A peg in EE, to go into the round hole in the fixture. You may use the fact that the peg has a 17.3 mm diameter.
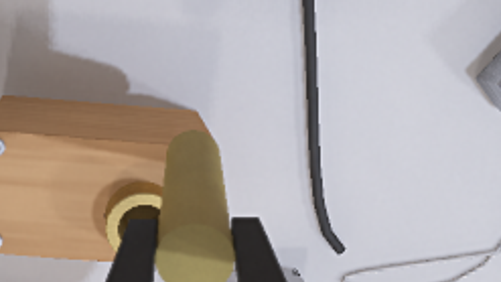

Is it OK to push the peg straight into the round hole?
Not yet. Tilt the peg's rear end 7° to the right, pivoting on its tip. Move the peg 22.1 mm to the left and 20.8 mm away from the viewer. Then push it straight in.
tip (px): (193,156)
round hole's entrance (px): (144,229)
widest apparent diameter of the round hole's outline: 53 px
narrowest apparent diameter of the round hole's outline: 48 px
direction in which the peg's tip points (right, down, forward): [-0.01, -0.21, 0.98]
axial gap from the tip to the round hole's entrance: 2.2 mm
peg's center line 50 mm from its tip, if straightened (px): (220,215)
